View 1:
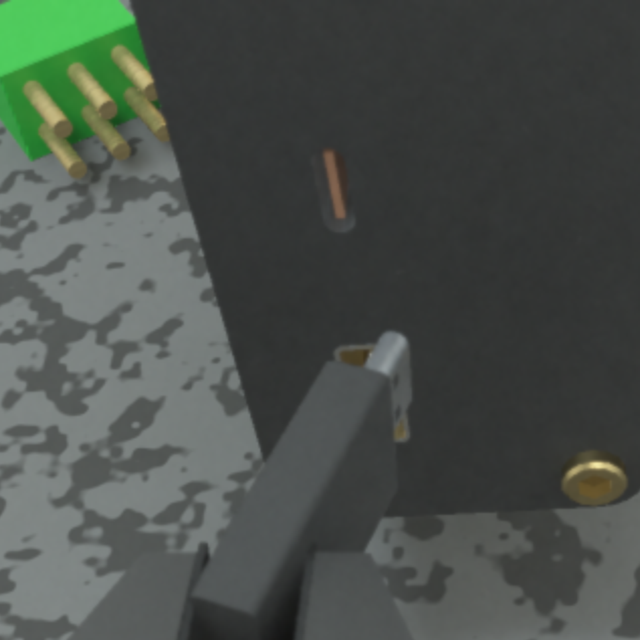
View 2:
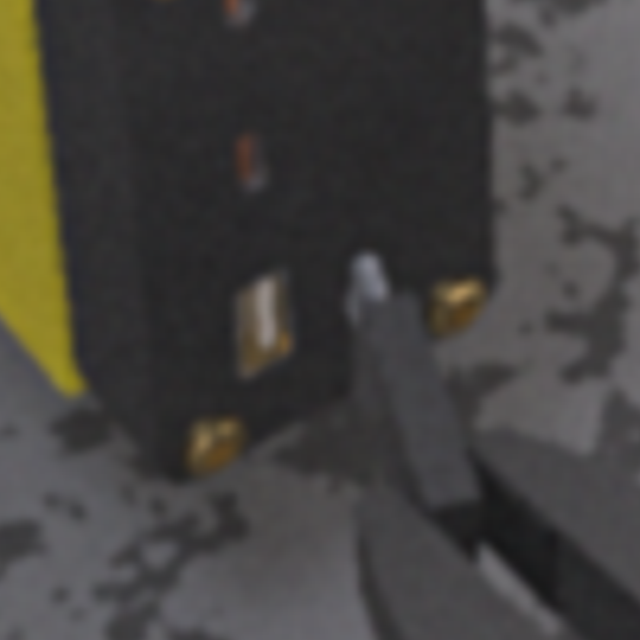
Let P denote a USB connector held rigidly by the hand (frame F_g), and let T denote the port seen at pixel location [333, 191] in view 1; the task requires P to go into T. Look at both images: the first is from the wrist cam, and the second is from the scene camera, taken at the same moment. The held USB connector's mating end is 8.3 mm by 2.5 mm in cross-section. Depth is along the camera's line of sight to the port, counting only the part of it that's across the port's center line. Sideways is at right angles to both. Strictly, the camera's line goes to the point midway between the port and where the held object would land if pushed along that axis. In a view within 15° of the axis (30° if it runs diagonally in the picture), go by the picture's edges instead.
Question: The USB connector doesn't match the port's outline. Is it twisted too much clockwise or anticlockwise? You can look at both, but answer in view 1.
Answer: clockwise
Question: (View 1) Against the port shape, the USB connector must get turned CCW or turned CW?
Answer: CCW
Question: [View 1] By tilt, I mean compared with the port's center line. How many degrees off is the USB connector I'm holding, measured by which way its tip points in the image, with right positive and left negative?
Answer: 19°
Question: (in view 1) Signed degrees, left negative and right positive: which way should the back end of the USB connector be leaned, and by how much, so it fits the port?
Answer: +19°
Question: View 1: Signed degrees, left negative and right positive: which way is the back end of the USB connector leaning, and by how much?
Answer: -19°
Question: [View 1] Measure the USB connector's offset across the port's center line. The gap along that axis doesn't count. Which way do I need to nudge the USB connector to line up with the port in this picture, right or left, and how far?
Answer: Left, 6.5 mm
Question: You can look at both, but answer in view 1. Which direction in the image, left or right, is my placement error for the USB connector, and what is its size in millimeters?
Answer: Right, 6.5 mm
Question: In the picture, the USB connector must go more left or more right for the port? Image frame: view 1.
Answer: More left
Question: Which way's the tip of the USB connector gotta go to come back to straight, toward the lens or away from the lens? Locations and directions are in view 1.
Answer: Away
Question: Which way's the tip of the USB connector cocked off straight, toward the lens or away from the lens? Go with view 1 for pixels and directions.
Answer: Toward
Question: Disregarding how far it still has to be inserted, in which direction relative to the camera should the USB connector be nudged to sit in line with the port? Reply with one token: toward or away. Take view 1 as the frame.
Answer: toward
